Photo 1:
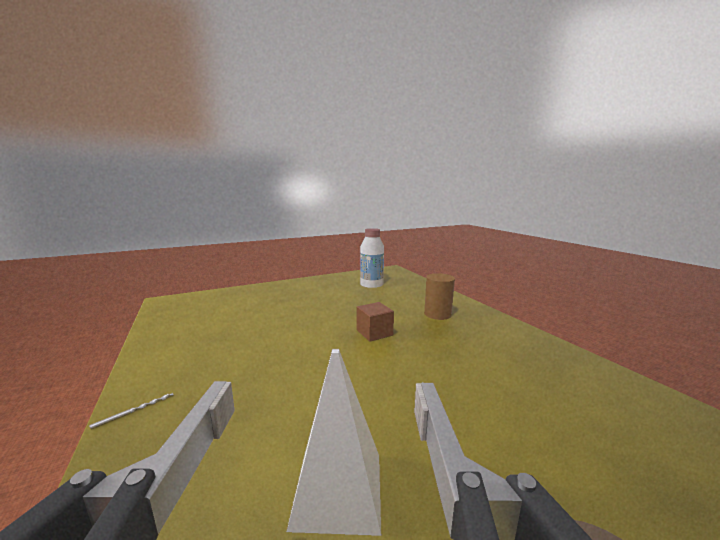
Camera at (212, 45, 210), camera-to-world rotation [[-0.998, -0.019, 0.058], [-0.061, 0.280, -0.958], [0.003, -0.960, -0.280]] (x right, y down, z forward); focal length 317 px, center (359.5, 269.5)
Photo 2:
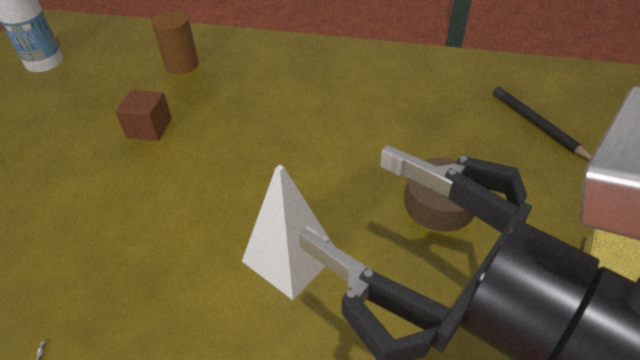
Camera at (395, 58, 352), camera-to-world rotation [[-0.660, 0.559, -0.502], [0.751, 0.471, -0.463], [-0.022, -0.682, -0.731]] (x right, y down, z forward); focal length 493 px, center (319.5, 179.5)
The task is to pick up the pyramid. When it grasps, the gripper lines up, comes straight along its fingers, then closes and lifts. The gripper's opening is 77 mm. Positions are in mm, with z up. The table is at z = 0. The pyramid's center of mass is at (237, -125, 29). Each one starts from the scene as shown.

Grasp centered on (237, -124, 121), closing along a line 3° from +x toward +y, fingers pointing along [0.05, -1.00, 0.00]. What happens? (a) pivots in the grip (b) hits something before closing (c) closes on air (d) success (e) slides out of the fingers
c

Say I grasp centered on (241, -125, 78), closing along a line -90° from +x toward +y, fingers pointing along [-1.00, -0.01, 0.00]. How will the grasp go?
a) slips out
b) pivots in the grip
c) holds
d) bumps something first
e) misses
c

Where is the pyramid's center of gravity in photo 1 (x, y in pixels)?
(337, 455)

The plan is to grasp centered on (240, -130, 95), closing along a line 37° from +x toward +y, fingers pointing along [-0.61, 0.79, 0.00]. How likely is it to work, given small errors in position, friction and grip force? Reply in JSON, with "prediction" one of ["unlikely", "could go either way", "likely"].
{"prediction": "unlikely"}

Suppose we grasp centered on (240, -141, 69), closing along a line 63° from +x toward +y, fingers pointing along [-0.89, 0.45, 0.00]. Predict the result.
It slips out as the fingers close.

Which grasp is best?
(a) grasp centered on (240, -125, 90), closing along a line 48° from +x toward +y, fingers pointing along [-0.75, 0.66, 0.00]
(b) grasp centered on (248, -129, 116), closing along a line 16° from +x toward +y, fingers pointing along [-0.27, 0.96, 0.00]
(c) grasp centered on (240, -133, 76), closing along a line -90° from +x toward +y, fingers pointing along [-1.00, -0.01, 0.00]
(c)

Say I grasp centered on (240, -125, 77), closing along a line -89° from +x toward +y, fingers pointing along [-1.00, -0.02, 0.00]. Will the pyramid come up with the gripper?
Yes.
